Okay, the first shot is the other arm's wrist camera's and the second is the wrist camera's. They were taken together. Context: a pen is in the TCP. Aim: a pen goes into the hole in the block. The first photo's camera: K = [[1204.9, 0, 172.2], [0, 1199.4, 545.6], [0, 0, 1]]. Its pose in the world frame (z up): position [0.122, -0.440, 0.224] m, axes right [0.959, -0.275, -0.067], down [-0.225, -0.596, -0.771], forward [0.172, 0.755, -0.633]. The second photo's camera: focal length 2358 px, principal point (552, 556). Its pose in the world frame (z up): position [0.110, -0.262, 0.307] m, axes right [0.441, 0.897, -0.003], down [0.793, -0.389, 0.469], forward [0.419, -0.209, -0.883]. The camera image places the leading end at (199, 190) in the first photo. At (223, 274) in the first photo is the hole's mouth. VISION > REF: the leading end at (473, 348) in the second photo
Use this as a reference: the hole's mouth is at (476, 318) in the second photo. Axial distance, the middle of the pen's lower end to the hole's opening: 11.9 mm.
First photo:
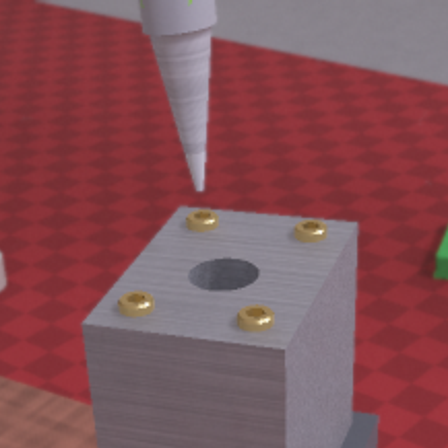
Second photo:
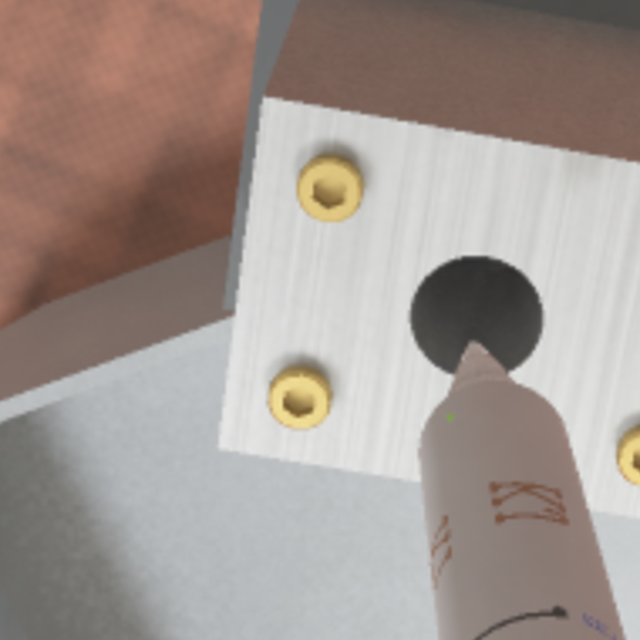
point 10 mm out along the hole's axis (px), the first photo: (220, 204)
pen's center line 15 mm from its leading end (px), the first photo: (185, 70)
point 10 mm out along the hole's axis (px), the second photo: (472, 374)
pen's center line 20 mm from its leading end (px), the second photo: (494, 452)
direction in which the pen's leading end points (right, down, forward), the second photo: [-0.09, -0.39, 0.92]
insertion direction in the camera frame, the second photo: [0.00, -0.47, 0.88]
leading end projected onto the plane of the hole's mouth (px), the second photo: (479, 283)
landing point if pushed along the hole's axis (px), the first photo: (204, 273)
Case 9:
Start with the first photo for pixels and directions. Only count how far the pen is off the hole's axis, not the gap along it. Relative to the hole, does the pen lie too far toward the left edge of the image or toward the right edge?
It lies too far toward the left edge.
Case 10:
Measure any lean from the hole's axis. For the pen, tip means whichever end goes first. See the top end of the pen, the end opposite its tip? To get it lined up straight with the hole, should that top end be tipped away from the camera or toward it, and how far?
Toward the camera, 6 degrees.
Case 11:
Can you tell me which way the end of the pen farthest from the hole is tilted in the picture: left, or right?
Left
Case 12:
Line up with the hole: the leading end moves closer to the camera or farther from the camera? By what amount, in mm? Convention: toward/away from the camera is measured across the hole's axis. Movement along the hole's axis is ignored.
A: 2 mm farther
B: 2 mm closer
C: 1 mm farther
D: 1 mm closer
D
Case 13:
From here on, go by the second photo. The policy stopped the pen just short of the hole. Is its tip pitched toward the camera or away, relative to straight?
Its tip is pitched away from the camera.
